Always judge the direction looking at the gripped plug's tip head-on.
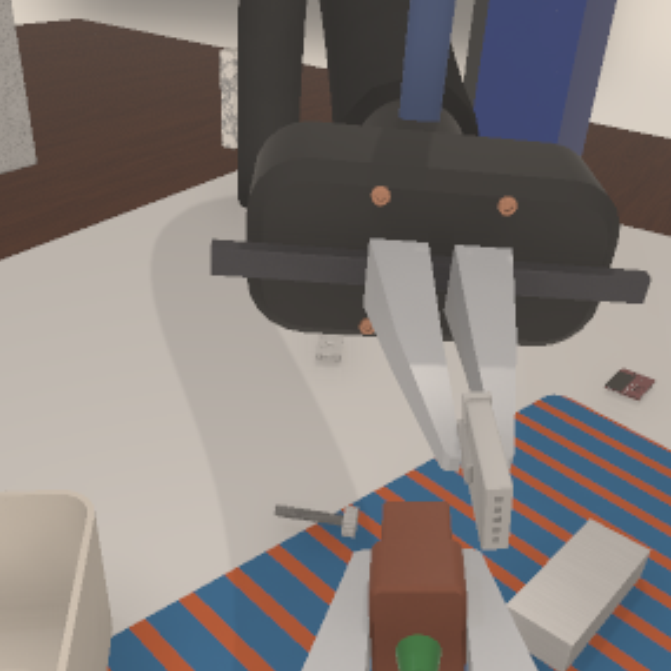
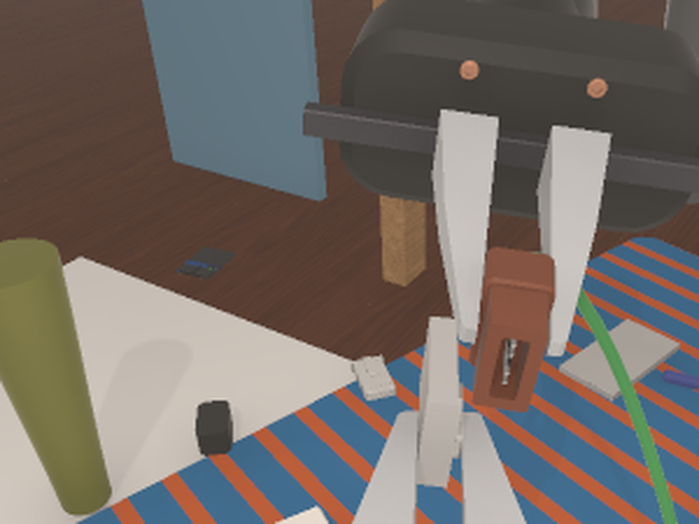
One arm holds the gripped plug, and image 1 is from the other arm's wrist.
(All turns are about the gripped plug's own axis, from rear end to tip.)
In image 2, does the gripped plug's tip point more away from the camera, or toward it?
away
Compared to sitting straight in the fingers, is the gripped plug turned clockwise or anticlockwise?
anticlockwise
